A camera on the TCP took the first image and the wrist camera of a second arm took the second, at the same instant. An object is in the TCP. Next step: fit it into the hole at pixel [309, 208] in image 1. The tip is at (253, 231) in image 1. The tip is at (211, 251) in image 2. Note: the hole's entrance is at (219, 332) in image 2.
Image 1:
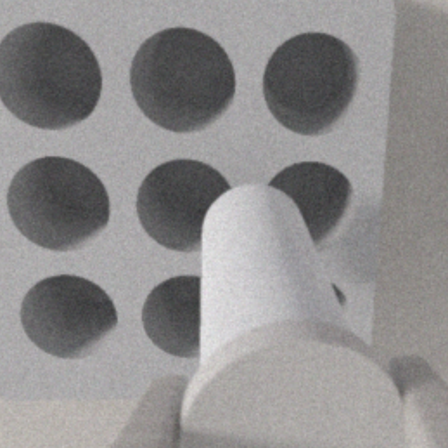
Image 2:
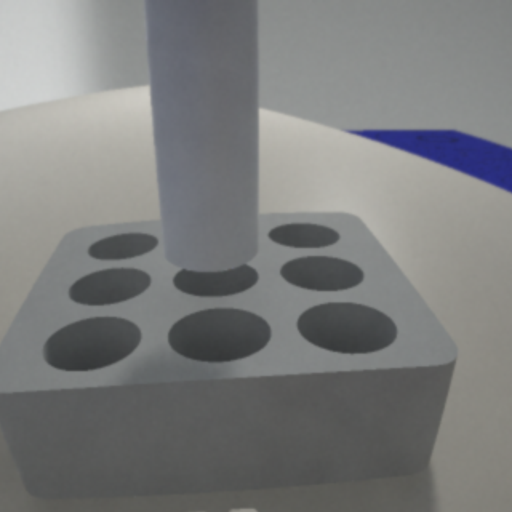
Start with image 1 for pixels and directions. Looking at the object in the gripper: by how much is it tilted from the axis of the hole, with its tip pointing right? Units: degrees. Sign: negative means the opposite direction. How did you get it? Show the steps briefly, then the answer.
Tip at (253, 231)
50 mm back along its center line: (270, 314)
If it were straight, that would be at (250, 316)
The difference has a component of 19.7 px right
At about 4.82 px/mm, that's 19.7 / 4.82 = 4.1 mm
Its back end leans asin(4.1 / 50) = 5° that way, so its tip points left
Final answer: -5
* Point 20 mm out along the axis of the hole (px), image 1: (314, 231)
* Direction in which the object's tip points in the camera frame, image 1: [-0.16, -0.31, 0.94]
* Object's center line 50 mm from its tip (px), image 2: (204, 85)
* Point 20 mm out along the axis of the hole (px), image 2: (215, 269)
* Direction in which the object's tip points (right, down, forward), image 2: [0.01, 0.75, 0.66]
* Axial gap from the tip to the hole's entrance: 18.5 mm
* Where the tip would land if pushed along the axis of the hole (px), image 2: (214, 305)
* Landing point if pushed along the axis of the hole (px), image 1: (254, 210)
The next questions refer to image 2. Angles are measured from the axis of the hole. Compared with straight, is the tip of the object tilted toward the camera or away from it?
The tip is tilted 5° away from the camera.
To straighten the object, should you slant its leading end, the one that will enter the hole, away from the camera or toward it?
toward
